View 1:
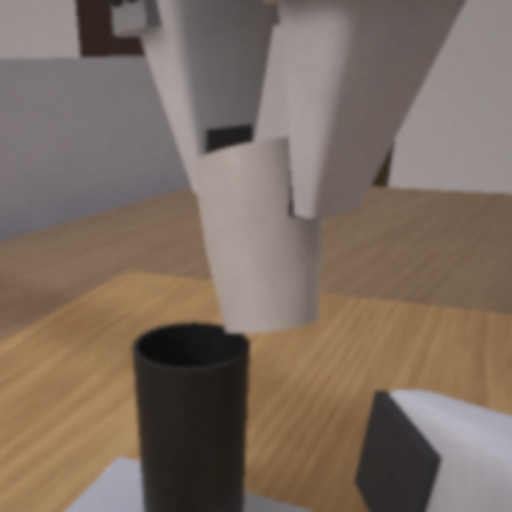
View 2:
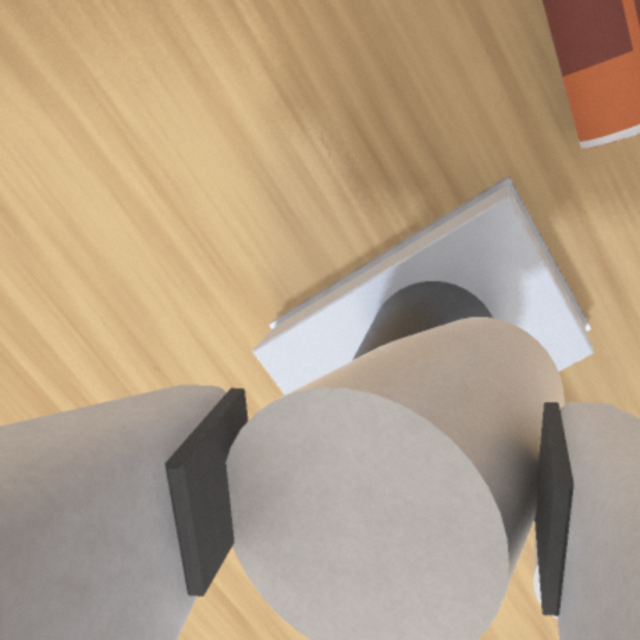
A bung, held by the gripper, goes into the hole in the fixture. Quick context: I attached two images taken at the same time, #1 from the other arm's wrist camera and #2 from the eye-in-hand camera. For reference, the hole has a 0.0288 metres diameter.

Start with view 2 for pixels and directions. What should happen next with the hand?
Swing the bung's tail end 16 degrees right, pivoting on its leading end. Shift the bung 10.6 mm left and 17.7 mm away from the camera. Then slide it straight in.

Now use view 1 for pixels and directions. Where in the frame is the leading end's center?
(270, 324)

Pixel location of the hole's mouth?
(190, 343)

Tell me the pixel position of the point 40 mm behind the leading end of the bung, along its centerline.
(255, 159)

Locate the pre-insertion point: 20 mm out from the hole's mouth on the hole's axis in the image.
(189, 270)

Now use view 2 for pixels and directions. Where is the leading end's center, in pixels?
(485, 395)

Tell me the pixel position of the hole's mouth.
(404, 468)

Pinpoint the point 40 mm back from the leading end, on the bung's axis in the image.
(363, 529)

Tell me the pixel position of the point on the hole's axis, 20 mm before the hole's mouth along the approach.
(386, 539)

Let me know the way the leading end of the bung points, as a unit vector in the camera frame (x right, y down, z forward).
[0.33, -0.35, 0.88]

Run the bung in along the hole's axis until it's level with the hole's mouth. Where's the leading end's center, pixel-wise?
(485, 380)

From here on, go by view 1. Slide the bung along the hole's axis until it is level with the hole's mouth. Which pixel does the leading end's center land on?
(269, 345)

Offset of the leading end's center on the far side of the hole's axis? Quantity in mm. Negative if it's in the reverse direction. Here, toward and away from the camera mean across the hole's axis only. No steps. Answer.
-0.6
